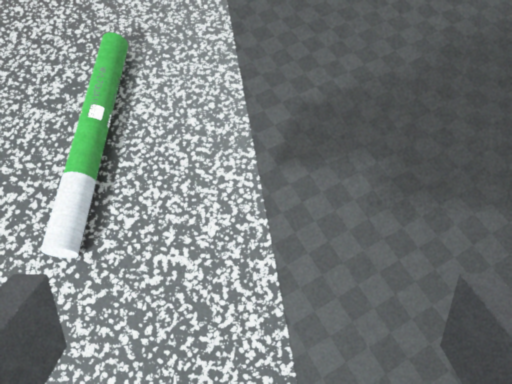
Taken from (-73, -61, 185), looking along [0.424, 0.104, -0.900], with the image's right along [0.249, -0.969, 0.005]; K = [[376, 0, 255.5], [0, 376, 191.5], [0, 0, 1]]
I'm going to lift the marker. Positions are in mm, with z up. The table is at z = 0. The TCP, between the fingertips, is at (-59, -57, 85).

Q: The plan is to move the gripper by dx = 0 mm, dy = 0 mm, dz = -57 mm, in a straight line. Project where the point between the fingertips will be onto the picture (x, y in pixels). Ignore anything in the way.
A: (254, 333)

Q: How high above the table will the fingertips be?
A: 28 mm

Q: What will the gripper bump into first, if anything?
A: Nothing

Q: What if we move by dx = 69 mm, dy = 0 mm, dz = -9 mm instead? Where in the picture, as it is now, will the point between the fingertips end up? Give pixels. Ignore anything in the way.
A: (302, 120)

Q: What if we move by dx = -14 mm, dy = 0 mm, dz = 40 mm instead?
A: (228, 371)

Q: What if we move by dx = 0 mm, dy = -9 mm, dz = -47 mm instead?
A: (278, 337)

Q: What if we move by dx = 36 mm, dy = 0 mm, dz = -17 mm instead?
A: (281, 212)

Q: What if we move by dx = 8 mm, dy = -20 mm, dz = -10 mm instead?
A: (329, 308)

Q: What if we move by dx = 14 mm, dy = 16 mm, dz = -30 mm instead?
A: (218, 273)

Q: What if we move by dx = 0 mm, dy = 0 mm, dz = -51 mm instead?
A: (254, 332)
